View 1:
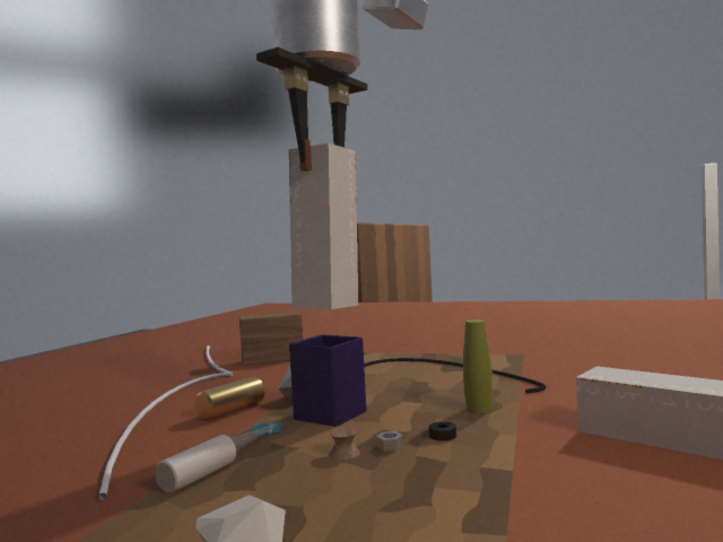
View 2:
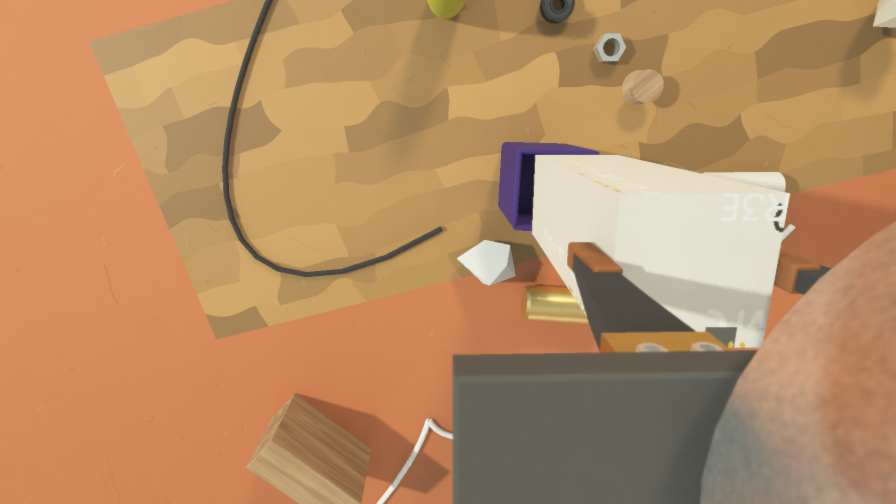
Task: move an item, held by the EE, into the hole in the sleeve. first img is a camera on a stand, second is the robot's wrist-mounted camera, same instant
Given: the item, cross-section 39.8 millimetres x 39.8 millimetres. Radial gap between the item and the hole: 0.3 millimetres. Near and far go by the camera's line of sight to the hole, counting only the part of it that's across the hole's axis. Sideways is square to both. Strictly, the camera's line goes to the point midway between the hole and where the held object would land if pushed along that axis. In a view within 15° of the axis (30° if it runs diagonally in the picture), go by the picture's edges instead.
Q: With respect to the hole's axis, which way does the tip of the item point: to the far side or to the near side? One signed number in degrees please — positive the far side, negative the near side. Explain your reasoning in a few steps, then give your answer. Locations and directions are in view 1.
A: If it were straight, the item would be seen about 83° from end-on
It's seen about 85° from end-on
Its back end leans 85 - 83 = 2° to the far side, so its tip points to the near side
Answer: -2

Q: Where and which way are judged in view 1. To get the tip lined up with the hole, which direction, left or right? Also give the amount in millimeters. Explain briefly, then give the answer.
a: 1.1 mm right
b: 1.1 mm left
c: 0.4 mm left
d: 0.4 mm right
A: Tip at [325, 306], hole at [326, 340]
Gap along the axis ≈ 29.1 mm
Pushed straight in, it lands at [327, 341]
Its miss has a component of 1.3 px right
Scale that way ≈ 1.19 px/mm
Offset = 1.3 / 1.19 = 1.1 mm
Answer: b

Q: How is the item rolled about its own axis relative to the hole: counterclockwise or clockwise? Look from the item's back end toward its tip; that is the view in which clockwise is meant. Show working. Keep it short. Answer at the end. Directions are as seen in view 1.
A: Across its tip, its midline runs from [306, 305] to [345, 307]
Matched to the hole, that would run from [307, 305] to [345, 307]
So it's rolled about 2° counterclockwise
Answer: counterclockwise

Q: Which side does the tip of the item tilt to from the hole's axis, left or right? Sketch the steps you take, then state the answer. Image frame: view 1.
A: Tip at [325, 306]
50 mm back along its center line: [324, 246]
If it were straight, that would be at [322, 247]
The difference has a component of 2.2 px right
At about 1.2 px/mm, that's 2.2 / 1.2 = 1.8 mm
Its back end leans asin(1.8 / 50) = 2° that way, so its tip points left
Answer: left

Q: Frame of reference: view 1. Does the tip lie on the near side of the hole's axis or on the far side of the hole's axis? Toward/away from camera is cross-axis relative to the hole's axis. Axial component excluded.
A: near side
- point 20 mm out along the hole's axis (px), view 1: [324, 317]
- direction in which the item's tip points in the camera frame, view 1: [0.02, 1.00, 0.02]
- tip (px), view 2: [573, 194]
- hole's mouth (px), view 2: [555, 191]
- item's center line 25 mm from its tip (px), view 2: [585, 203]
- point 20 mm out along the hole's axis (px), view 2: [564, 197]
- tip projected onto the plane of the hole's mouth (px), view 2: [559, 186]

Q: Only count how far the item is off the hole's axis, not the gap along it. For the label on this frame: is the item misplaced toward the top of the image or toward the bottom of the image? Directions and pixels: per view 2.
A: Top

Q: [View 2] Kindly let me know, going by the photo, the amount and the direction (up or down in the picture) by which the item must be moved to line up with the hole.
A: Down, 3.2 mm
